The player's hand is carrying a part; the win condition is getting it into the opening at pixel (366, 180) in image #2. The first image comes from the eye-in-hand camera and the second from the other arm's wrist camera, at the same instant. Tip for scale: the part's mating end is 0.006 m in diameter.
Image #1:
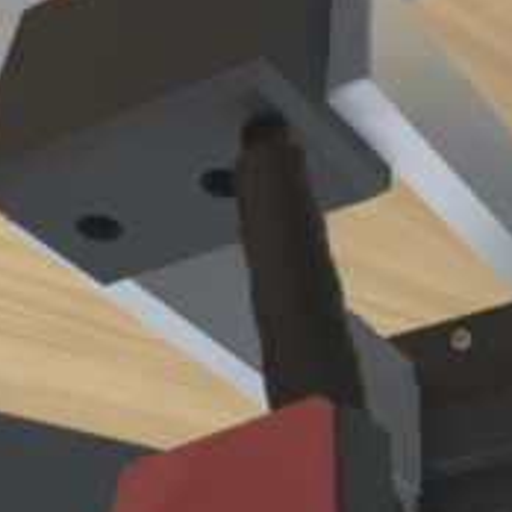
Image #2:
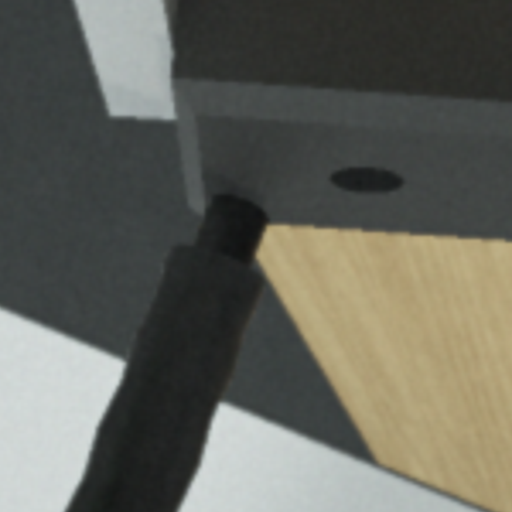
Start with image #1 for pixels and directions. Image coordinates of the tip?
[263, 132]

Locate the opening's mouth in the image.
[225, 183]

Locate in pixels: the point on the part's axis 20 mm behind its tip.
[291, 267]

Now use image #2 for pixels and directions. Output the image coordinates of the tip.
[240, 208]

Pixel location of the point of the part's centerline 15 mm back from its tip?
[184, 353]

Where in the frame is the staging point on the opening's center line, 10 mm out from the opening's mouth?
[361, 287]

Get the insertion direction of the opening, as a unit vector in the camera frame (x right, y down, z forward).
[0.06, -0.93, 0.36]

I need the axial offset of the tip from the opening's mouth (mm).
0.9 mm

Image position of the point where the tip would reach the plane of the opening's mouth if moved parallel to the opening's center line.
[240, 199]

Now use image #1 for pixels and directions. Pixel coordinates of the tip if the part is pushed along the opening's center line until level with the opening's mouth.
[264, 126]

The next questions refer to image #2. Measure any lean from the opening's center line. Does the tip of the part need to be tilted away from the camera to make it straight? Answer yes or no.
no

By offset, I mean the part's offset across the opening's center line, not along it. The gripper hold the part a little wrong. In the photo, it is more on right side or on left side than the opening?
Left side

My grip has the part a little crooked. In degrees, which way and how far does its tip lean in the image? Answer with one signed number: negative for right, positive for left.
-15°

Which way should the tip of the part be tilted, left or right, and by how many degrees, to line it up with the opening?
Left, 15 degrees

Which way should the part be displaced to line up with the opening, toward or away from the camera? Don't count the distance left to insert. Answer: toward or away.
toward

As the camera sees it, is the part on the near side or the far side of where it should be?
the far side

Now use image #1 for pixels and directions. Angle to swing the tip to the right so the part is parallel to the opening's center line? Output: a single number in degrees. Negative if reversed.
13

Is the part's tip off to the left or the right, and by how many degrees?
The left, 13°
